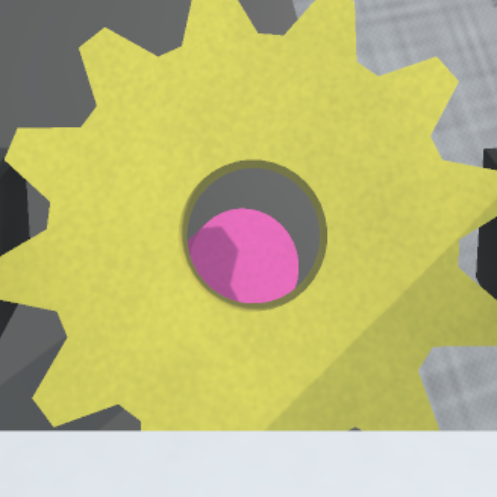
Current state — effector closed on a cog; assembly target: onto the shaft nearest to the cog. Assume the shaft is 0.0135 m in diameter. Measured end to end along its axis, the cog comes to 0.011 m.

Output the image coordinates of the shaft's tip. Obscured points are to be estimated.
(245, 264)

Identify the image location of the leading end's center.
(253, 234)

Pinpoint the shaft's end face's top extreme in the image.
(245, 208)

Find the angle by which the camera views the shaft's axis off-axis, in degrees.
16°

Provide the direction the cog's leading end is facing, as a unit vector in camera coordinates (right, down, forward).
[0.00, 0.20, 0.98]

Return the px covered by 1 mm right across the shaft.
8.1

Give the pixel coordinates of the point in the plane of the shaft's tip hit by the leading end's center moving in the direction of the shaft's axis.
(232, 249)

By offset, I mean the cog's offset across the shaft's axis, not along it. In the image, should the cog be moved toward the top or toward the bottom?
Bottom

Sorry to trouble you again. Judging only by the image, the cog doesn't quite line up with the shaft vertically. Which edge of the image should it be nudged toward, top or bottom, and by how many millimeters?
Bottom, 1.7 mm

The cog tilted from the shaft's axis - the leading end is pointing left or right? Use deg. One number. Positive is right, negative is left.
14

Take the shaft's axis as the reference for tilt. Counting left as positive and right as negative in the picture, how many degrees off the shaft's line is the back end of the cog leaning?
14°

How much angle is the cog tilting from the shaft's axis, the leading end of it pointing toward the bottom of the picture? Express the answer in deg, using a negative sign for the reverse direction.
-10

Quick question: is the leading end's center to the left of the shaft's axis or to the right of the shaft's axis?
Left

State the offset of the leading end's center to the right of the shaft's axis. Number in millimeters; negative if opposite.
-1.5
